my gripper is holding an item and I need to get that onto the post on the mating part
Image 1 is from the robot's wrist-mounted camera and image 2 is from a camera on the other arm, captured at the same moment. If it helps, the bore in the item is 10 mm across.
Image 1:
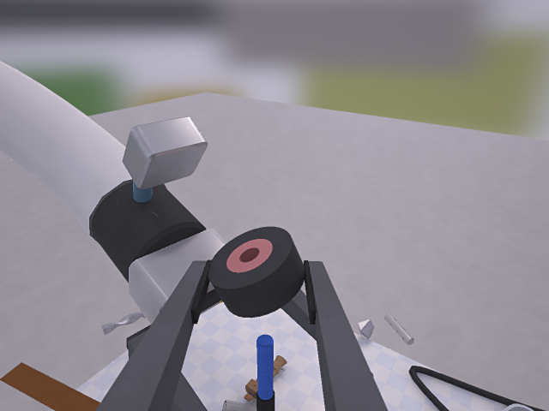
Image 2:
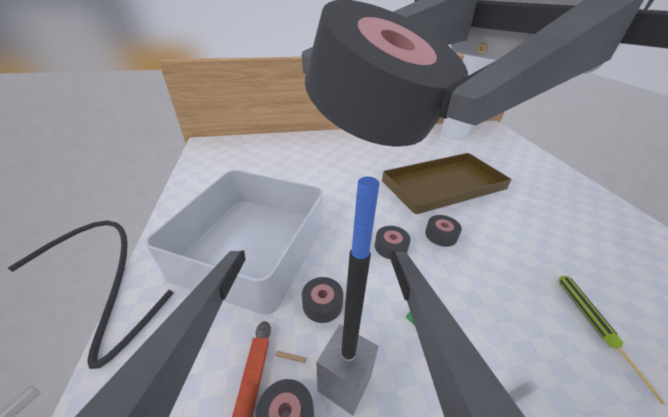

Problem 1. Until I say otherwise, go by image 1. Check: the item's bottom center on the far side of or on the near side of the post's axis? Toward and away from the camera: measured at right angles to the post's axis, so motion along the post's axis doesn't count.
far side
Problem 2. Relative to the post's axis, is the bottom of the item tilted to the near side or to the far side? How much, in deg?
far side, 2°
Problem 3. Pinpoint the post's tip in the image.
(265, 339)
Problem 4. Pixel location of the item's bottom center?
(264, 284)
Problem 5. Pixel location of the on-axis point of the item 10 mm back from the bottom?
(256, 269)
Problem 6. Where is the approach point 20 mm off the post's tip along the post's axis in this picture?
(264, 309)
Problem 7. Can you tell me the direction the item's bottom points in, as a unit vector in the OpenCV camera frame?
[0.37, 0.81, 0.46]
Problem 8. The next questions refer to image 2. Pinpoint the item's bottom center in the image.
(369, 101)
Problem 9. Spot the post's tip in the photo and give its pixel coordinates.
(368, 181)
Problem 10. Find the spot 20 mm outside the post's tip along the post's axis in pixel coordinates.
(374, 133)
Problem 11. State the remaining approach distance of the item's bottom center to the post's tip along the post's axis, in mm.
31.9 mm
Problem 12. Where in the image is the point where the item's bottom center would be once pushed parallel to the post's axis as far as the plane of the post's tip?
(360, 185)
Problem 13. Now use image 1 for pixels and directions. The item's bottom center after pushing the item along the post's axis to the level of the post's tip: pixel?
(265, 333)
